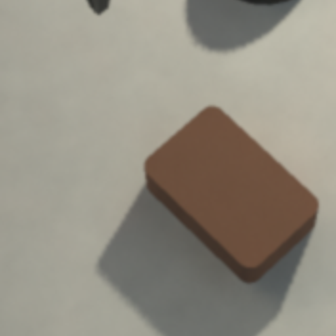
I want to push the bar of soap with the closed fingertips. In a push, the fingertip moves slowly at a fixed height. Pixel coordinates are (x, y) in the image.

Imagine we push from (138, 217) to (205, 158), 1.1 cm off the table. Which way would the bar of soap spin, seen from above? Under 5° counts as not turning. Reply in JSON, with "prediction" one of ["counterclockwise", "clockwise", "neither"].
{"prediction": "clockwise"}
